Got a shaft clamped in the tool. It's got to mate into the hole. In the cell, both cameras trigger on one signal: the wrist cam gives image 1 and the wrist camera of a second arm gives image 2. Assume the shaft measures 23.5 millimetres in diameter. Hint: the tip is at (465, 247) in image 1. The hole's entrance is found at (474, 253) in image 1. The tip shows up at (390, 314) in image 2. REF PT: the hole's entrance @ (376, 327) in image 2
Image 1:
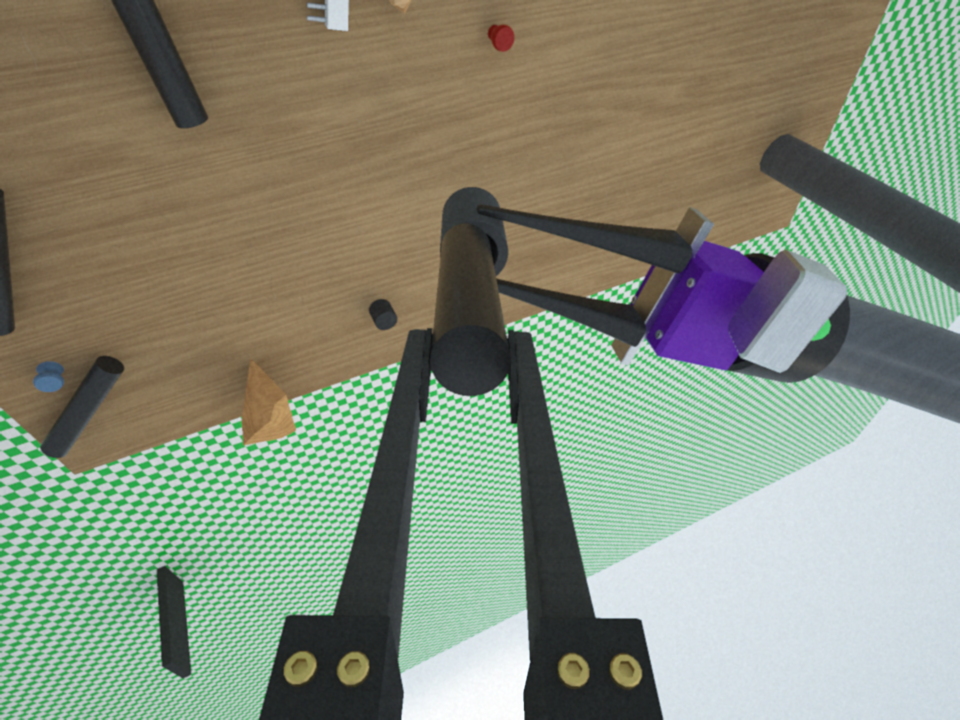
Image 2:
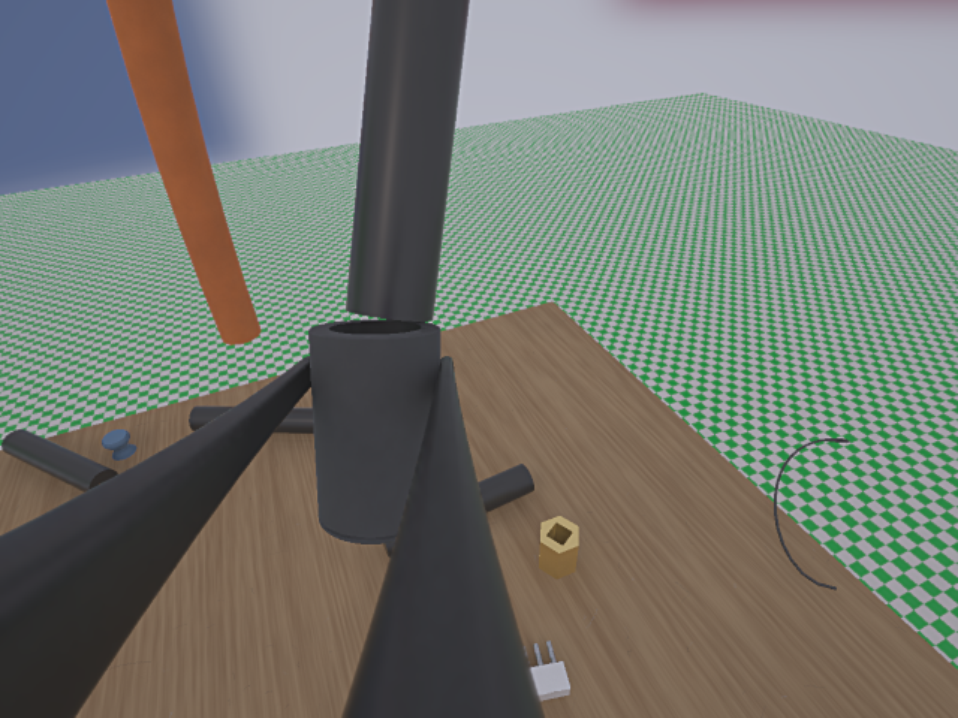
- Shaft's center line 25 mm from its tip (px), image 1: (466, 263)
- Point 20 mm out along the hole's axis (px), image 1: (475, 271)
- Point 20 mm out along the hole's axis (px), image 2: (373, 249)
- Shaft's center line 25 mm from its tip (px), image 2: (399, 220)
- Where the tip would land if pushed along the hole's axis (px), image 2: (390, 324)
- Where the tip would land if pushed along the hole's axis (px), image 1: (465, 245)

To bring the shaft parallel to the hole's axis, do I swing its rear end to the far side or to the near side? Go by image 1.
Far side

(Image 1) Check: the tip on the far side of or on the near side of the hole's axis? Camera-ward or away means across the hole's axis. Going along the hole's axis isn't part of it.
Near side

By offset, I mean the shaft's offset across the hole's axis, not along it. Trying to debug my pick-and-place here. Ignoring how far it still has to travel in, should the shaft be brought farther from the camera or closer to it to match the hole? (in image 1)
Farther

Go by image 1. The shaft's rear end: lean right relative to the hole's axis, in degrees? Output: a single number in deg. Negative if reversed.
0

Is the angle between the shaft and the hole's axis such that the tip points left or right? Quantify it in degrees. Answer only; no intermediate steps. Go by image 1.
0°

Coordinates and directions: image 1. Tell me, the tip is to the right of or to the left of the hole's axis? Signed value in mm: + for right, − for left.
-4.0

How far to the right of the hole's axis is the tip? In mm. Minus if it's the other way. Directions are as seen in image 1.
-4.0

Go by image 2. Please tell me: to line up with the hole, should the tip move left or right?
Left

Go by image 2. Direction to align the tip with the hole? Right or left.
Left
